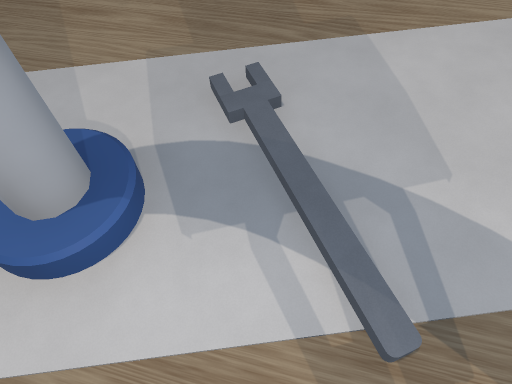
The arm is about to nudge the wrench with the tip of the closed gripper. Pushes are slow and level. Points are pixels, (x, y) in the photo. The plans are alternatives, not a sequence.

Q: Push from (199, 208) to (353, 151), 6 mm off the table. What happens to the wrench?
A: It slides, and turns counterclockwise by about 25° (seen from above).

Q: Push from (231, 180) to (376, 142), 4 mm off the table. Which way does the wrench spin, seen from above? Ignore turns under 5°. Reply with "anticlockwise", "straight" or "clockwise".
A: clockwise

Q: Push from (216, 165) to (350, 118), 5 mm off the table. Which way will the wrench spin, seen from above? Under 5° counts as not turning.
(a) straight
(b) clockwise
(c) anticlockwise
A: b
